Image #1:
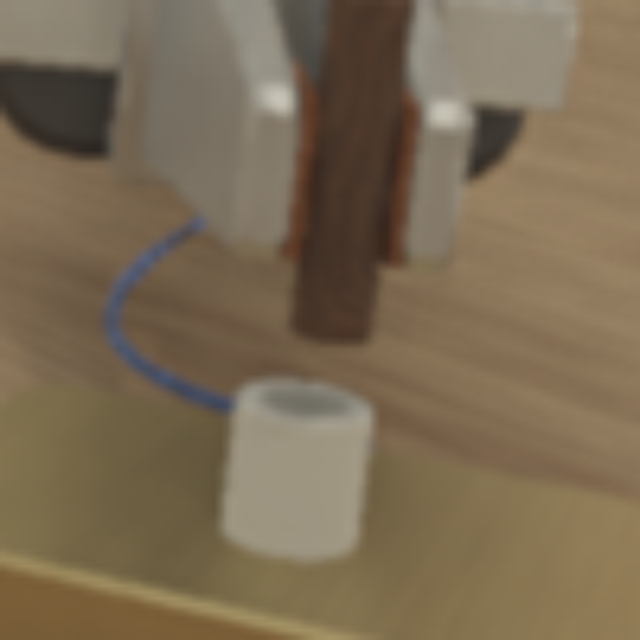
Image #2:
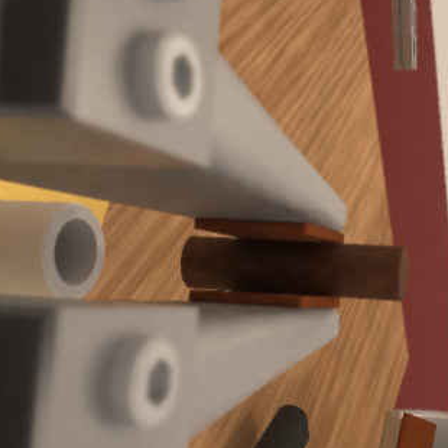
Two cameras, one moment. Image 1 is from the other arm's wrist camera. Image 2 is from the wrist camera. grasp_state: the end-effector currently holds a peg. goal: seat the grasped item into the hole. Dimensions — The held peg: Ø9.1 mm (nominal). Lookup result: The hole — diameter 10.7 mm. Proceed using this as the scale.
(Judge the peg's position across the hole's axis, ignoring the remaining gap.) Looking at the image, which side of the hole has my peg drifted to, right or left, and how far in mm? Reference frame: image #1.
Right, 1.9 mm
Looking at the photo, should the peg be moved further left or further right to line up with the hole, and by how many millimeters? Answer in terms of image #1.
Further left, 1.9 mm
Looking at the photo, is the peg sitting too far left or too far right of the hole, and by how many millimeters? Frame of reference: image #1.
Too far right, 1.9 mm
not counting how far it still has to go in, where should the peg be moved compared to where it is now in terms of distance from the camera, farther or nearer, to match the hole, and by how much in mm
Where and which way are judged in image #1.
farther, 14.2 mm
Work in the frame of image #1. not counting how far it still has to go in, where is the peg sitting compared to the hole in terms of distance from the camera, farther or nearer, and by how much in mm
nearer, 14.2 mm
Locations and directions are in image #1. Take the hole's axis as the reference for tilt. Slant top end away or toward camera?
away
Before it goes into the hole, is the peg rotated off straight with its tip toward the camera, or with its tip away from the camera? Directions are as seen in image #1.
It's rotated with its tip away from the camera.
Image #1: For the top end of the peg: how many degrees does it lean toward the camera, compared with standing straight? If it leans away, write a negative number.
+3°
